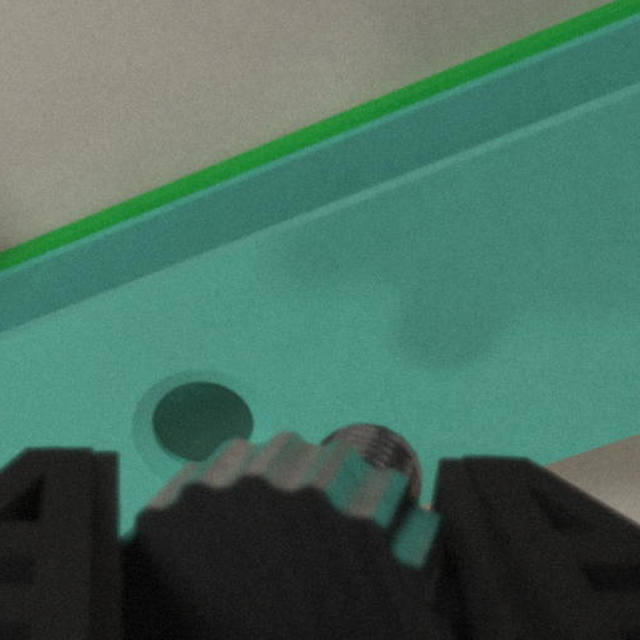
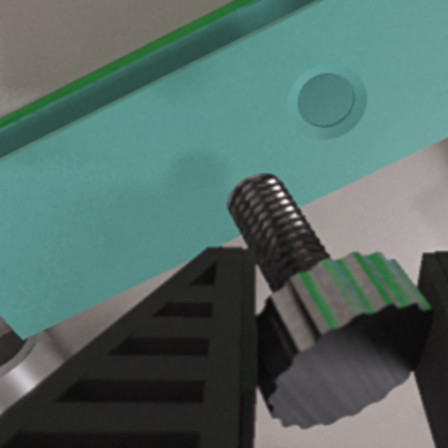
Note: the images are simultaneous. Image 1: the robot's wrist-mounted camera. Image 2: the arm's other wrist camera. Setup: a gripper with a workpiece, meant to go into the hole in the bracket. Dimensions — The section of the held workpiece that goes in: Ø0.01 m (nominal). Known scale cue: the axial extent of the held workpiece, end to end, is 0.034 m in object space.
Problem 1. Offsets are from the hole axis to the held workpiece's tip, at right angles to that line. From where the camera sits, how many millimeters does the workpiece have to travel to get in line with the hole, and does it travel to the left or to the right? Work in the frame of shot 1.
15.6 mm, to the left

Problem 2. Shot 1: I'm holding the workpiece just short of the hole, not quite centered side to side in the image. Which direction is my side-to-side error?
Rightward.

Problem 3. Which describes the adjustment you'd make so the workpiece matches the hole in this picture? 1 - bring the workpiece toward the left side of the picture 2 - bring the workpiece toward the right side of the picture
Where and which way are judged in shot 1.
1

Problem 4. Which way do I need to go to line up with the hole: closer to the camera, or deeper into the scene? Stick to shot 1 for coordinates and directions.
Deeper into the scene.

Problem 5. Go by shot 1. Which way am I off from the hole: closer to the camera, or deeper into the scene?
Closer to the camera.

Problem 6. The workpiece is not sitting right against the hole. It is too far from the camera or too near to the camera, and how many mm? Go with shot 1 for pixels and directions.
Too near to the camera, by 6.8 mm.

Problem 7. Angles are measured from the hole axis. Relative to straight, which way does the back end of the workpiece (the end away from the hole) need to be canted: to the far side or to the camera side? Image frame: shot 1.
Far side

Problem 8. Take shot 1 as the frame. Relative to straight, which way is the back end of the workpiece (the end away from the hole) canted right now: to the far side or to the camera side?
Camera side

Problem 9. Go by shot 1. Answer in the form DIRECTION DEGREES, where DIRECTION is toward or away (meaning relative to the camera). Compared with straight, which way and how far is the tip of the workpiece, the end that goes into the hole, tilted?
away 14.4

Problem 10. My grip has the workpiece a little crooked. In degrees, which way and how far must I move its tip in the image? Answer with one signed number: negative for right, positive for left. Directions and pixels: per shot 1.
15.3°
